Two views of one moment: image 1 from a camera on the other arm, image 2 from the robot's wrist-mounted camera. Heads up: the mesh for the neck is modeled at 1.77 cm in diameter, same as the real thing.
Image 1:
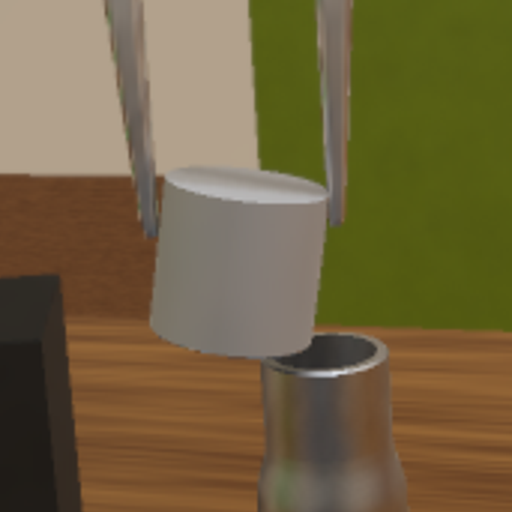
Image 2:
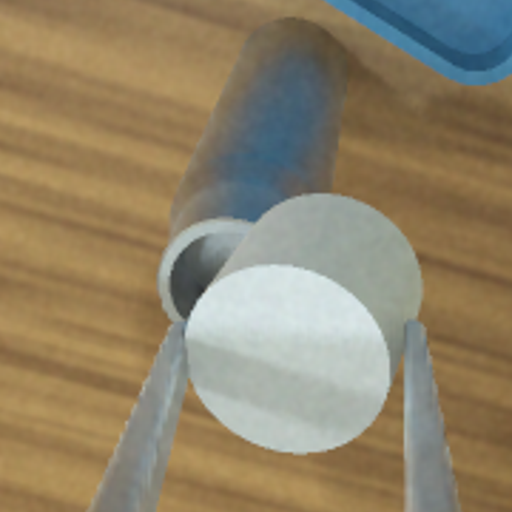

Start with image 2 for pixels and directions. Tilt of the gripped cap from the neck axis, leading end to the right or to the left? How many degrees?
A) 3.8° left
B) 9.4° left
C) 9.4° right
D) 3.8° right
C
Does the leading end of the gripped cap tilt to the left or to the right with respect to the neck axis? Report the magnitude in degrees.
9.4° right
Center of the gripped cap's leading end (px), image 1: (230, 332)
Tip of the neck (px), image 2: (229, 288)
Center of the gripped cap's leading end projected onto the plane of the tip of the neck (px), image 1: (232, 363)
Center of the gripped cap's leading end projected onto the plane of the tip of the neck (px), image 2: (332, 266)
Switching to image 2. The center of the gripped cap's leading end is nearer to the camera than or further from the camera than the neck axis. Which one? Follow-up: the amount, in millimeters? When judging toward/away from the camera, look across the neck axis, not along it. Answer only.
5.6 mm nearer
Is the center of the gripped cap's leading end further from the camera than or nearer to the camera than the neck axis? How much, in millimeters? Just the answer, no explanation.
5.6 mm nearer
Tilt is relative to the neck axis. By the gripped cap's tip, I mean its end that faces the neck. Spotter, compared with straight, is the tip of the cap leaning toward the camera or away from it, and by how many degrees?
Toward the camera, 3.4°
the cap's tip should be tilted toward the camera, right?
no
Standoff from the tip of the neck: 4.4 mm
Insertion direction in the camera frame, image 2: [0.00, -0.46, 0.89]
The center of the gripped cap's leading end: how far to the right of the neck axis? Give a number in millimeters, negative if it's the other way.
11.4
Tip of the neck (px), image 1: (324, 351)
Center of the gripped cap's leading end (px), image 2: (330, 281)
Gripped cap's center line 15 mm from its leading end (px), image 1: (243, 224)
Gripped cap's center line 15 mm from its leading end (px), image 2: (298, 339)
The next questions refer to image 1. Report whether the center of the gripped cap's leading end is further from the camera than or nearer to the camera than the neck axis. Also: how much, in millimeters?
2.7 mm nearer
